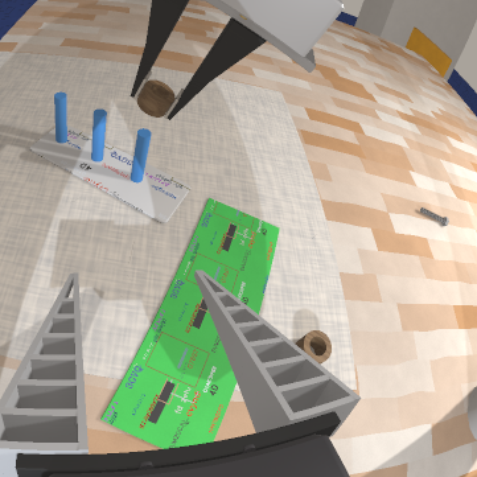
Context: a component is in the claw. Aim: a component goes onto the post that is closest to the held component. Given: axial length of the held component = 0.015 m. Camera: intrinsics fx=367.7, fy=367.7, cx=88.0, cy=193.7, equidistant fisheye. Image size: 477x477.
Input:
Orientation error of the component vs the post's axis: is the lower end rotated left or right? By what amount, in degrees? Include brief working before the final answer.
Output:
Lower end at (151, 105)
10 mm back along its center line: (157, 95)
If it were straight, that would be at (153, 93)
The difference has a component of 4.2 px right
At about 1.44 px/mm, that's 4.2 / 1.44 = 2.9 mm
Its top leans asin(2.9 / 10) = 17° that way, so its lower end points left
So: Left, 17°
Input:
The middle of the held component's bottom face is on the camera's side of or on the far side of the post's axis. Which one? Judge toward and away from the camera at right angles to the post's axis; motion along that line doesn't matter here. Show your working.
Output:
Lower end at (151, 105), post at (144, 132)
Gap along the axis ≈ 20.5 mm
Pushed straight on, it lands at (147, 128)
Its miss has a component of 5.3 px away from the camera
Scale that way ≈ 0.82 px/mm
Offset = 5.3 / 0.82 = 6.5 mm
So: Far side
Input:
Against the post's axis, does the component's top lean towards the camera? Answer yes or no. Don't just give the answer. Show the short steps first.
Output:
Lower end at (151, 105)
10 mm back along its center line: (157, 95)
If it were straight, that would be at (153, 93)
The difference has a component of 0.7 px towards the camera
At about 0.75 px/mm, that's 0.7 / 0.75 = 0.9 mm
Its top leans asin(0.9 / 10) = 5° that way, so its lower end points away from the camera
So: Yes
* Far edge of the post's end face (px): (145, 128)
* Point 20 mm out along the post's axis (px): (148, 110)
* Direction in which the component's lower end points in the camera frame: [-0.29, 0.51, 0.81]
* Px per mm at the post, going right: 1.4
